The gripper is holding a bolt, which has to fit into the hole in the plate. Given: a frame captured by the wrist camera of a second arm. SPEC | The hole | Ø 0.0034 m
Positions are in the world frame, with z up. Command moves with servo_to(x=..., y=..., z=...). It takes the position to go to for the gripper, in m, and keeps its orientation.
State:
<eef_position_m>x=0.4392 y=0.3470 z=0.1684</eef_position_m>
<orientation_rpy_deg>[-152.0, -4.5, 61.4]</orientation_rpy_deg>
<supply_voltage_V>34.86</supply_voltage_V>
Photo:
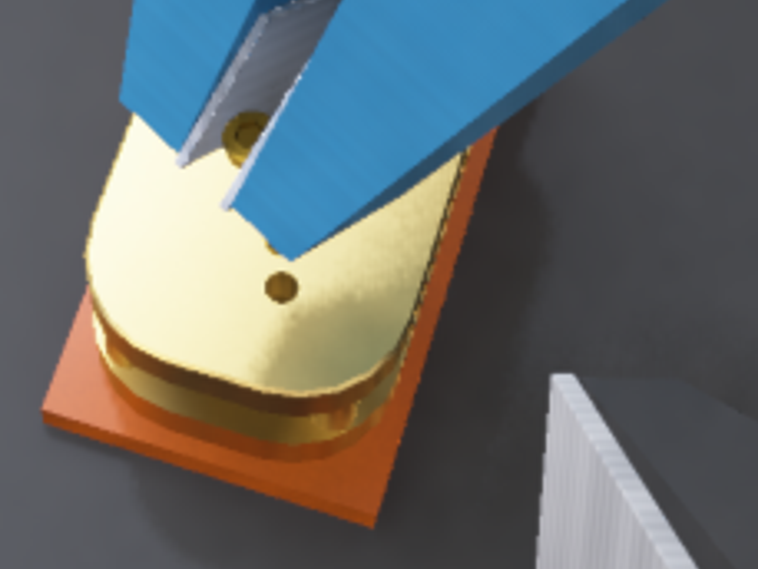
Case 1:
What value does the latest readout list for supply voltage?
34.86 V
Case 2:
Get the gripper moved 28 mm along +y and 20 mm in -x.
servo_to(x=0.4192, y=0.3750, z=0.1684)
